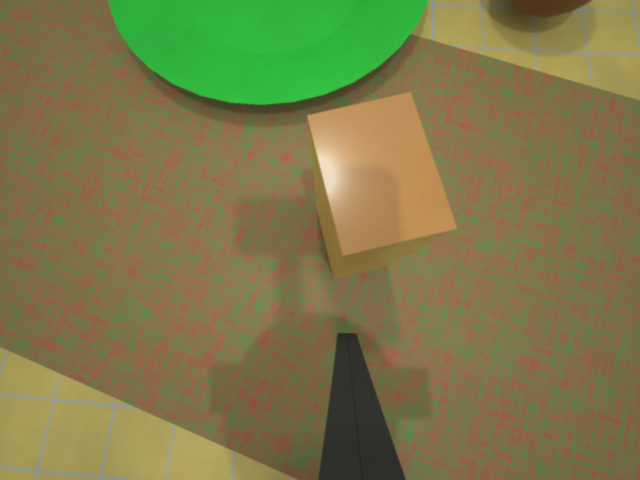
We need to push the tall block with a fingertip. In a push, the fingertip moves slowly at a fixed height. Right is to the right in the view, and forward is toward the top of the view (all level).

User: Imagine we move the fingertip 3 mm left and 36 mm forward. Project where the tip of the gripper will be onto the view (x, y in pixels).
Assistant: (338, 264)

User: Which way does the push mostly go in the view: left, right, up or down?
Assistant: up

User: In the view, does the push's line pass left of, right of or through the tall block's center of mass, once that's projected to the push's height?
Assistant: Left of it

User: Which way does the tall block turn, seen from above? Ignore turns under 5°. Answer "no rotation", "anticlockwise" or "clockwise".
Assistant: clockwise
